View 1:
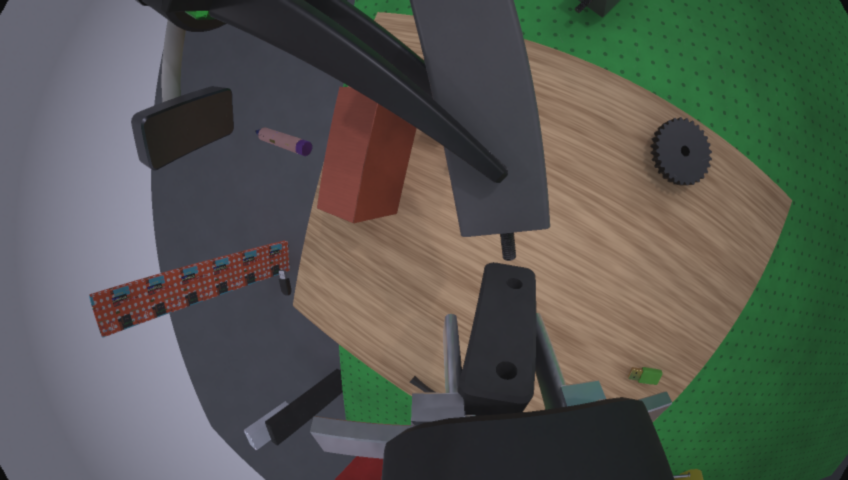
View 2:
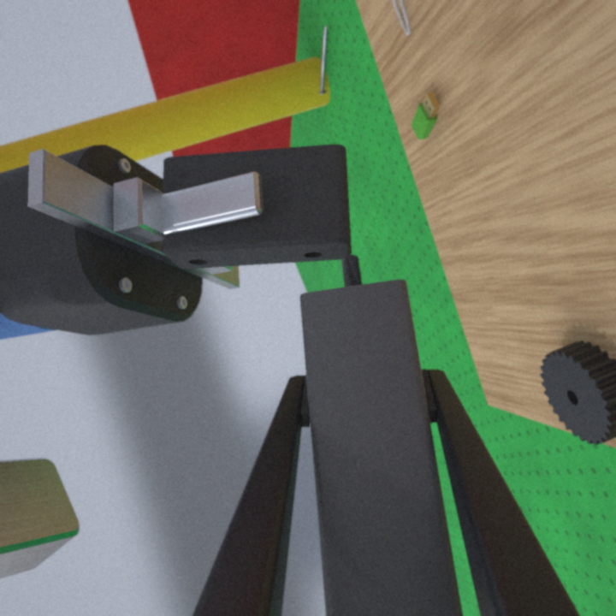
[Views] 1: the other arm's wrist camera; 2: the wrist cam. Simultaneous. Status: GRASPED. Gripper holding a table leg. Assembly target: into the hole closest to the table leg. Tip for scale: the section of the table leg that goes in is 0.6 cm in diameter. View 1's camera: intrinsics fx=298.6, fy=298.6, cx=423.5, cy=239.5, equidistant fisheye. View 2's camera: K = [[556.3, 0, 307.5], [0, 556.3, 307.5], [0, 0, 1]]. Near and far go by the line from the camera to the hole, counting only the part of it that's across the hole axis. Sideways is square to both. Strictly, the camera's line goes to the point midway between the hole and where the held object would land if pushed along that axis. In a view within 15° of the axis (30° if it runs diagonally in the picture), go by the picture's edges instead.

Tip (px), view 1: x=509, y=257
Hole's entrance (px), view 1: x=514, y=283
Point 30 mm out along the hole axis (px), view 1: x=530, y=216
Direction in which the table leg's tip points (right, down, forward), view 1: [0.22, 0.88, 0.42]
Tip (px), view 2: x=350, y=258
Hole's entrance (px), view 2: x=313, y=255
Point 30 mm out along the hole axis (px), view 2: x=316, y=340
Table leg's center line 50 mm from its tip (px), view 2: x=367, y=401
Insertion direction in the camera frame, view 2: [-0.04, -0.98, 0.20]
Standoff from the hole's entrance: 3.2 mm
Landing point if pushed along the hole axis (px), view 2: x=349, y=249
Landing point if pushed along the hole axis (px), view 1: x=508, y=263

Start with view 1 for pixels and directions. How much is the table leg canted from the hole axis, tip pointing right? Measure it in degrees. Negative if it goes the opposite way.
16

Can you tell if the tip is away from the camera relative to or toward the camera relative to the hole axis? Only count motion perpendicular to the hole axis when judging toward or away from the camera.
Away

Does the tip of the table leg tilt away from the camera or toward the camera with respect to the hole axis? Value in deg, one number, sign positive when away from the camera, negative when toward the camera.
-2

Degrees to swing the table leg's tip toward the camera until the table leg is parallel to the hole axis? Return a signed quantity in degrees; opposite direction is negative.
-2

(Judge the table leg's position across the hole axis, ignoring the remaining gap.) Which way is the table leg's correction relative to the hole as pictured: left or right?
Right

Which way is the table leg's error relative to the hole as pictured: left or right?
Left

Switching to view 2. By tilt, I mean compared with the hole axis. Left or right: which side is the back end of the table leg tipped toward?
Right

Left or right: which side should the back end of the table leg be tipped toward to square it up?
Left
